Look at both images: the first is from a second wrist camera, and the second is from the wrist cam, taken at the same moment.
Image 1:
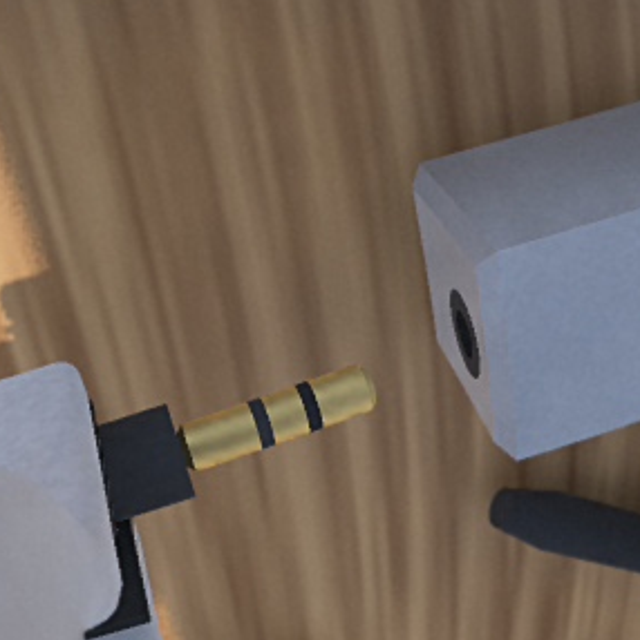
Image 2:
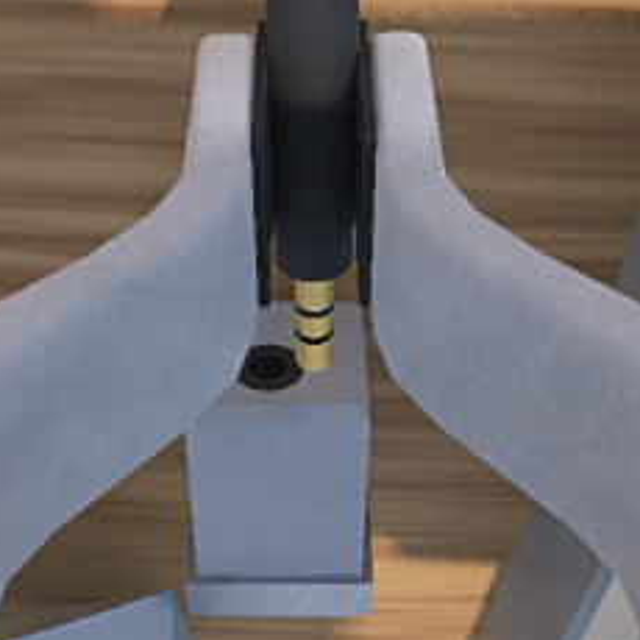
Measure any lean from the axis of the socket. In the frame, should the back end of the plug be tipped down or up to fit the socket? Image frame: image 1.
up
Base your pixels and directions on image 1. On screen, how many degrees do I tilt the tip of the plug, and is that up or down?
5°, down
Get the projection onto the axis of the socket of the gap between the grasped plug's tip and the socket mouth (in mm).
10.0
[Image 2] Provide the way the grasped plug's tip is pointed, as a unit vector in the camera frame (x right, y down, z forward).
[0.04, 0.83, 0.56]
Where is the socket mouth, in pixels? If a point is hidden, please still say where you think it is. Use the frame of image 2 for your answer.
(268, 367)
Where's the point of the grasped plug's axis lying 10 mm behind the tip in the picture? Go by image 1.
(236, 431)
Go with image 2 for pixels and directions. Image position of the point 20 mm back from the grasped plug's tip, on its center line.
(313, 202)
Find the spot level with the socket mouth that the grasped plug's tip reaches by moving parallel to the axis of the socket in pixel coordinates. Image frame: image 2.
(313, 434)
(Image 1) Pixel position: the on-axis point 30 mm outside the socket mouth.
(116, 425)
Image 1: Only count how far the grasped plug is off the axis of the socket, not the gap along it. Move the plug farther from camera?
Yes
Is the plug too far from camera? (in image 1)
No
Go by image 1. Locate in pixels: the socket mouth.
(465, 333)
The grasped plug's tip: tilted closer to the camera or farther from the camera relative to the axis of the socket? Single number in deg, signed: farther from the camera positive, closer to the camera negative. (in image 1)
6
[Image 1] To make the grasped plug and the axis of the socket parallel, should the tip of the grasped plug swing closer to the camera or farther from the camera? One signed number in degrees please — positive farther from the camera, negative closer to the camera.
-6
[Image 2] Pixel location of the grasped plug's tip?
(314, 360)
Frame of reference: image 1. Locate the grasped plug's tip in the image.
(369, 384)
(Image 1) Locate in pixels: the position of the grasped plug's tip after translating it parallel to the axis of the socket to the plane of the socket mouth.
(501, 346)
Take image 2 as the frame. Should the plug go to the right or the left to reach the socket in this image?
The left
